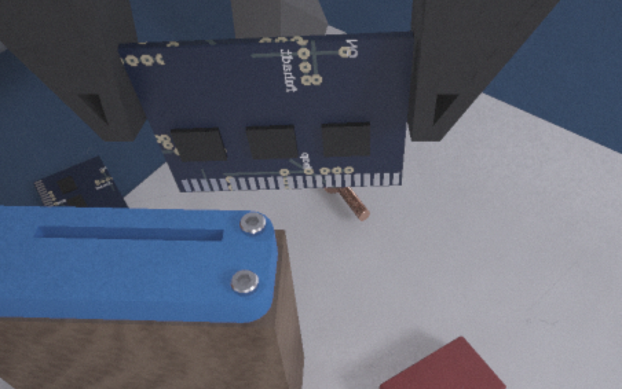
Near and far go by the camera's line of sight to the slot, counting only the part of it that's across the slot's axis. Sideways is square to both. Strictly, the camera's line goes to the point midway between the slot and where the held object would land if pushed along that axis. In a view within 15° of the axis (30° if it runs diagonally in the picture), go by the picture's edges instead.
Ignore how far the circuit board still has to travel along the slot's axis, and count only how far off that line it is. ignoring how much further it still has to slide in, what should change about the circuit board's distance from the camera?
make it farther
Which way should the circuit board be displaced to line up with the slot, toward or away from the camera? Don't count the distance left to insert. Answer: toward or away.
away
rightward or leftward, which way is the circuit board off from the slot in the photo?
rightward
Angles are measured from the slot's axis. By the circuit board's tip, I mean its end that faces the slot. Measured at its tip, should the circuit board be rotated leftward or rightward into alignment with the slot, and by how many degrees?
Leftward, 3°
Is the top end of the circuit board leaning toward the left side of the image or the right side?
Left side
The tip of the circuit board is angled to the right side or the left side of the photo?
It is angled to the right side.
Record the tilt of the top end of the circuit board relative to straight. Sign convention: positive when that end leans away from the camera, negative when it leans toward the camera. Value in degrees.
-2°
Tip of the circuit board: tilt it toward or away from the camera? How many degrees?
Toward, 2°
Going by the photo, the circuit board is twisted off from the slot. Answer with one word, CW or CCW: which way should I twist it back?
CW
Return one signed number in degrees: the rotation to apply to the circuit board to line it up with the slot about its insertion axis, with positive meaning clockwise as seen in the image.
2
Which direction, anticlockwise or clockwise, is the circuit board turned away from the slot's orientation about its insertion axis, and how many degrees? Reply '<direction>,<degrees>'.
anticlockwise,2
